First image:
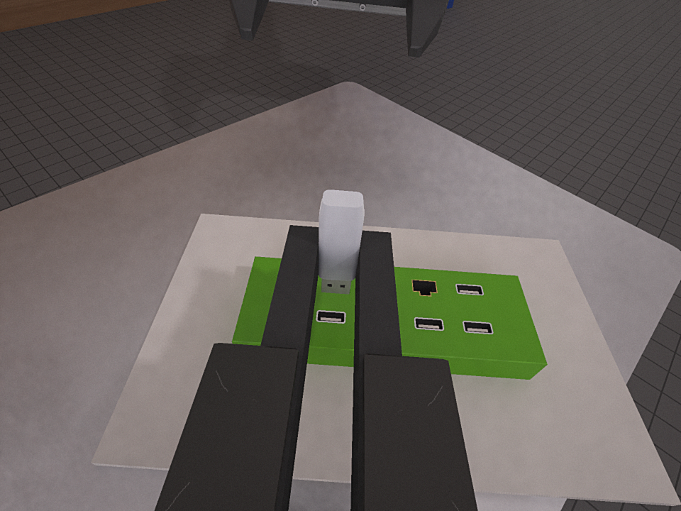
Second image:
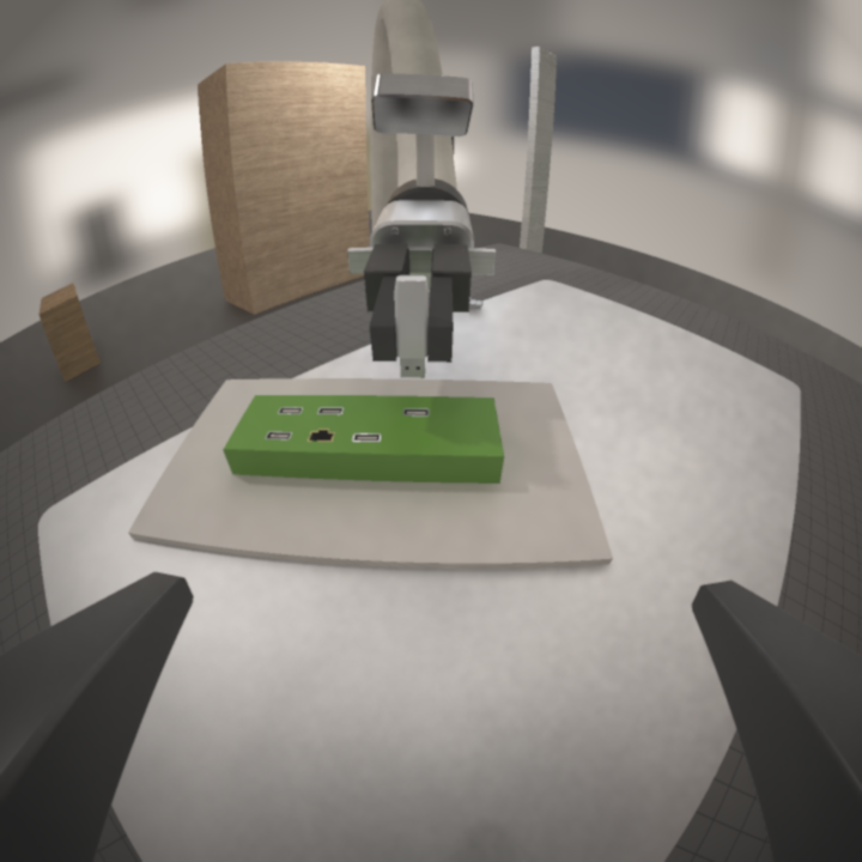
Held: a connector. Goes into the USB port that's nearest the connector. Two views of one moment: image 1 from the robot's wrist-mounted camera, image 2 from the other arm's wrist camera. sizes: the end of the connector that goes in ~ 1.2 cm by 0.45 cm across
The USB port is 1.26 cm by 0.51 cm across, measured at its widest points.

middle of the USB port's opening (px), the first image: (331,316)
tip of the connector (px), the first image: (335,289)
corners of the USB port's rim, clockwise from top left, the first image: (318,311), (344,313), (344,322), (317,320)
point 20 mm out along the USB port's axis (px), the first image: (332,292)
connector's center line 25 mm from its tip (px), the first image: (338,250)
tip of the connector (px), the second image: (413,375)
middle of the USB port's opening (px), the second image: (416,412)
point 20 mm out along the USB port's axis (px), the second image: (415,379)
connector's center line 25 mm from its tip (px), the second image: (412,329)
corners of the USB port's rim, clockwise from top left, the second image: (404,409), (428,409), (428,415), (403,414)
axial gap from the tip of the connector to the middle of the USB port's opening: 22.4 mm
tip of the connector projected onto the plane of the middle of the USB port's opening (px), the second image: (413,412)
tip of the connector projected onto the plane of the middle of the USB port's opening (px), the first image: (333,316)

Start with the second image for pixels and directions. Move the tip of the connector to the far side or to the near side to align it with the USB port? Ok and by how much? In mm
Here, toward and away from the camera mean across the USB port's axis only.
far side, 0.1 mm
